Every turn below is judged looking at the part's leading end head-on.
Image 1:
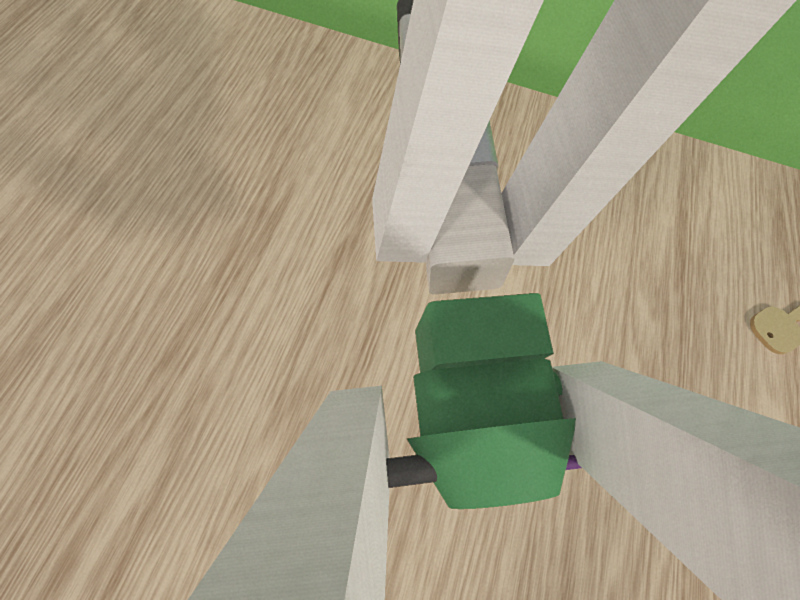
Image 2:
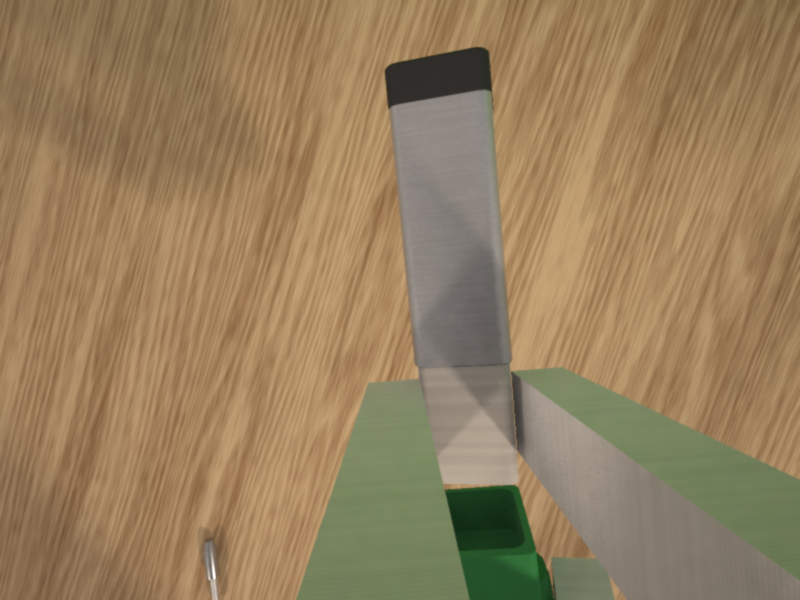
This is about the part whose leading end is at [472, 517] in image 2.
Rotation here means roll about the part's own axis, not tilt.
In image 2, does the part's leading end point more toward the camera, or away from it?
Toward
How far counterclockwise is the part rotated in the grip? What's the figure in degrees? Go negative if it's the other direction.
+7
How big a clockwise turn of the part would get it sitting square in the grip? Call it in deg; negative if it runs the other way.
+7
